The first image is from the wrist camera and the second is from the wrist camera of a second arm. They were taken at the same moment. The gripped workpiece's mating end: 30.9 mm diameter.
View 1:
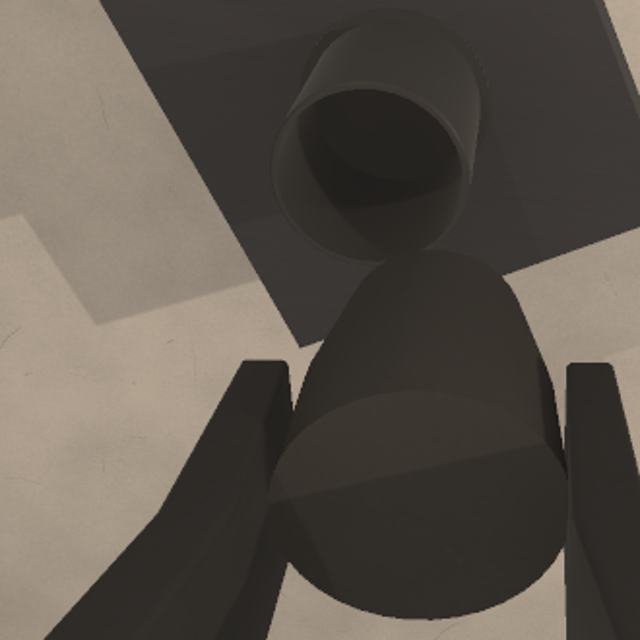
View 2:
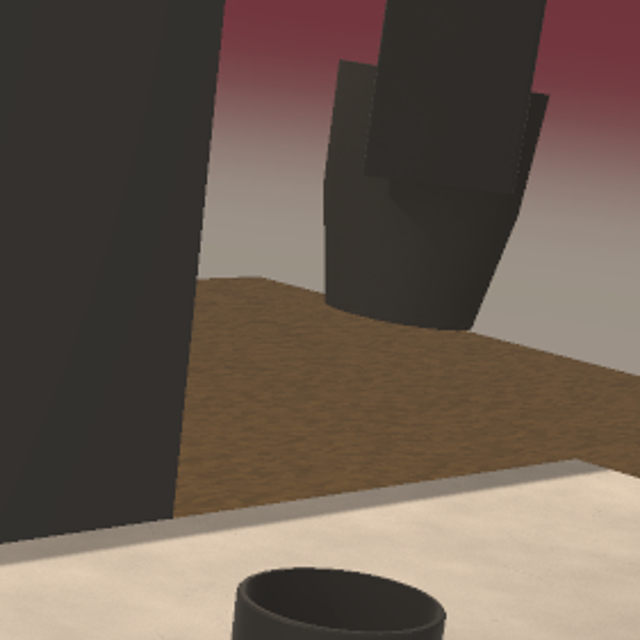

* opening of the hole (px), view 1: [369, 178]
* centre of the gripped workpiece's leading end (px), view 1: [435, 326]
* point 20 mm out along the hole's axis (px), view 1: [352, 229]
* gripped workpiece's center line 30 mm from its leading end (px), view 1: [424, 472]
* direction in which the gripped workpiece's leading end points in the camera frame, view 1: [-0.03, -0.50, 0.86]
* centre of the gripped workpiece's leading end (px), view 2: [398, 314]
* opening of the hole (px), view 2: [341, 599]
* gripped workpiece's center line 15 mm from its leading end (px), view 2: [416, 219]
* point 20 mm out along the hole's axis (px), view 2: [357, 478]
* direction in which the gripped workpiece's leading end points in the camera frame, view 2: [-0.16, 0.94, 0.32]
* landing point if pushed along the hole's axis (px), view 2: [362, 575]
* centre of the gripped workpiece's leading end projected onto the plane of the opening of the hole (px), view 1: [456, 196]

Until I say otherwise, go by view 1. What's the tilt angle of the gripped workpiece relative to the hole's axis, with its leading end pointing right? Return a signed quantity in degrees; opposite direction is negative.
-3

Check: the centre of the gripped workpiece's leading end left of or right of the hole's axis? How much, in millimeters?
right, 14.8 mm

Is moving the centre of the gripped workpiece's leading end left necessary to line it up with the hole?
yes

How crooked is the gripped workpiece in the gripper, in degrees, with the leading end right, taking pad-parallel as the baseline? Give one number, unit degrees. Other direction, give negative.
-2

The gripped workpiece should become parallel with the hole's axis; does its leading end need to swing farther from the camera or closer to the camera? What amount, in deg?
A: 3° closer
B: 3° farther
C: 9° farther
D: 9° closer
B

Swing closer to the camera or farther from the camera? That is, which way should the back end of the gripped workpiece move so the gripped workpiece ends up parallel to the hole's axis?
closer
